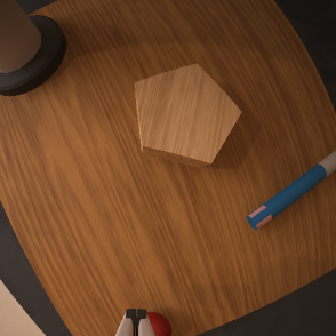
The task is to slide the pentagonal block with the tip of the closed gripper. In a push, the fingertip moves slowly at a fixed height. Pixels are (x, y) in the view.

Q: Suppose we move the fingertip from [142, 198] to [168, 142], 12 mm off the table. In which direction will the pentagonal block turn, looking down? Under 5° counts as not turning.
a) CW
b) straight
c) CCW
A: b

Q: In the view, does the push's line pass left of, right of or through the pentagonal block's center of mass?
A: Through it

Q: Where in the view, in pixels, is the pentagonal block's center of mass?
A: [182, 117]

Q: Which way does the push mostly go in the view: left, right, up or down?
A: up
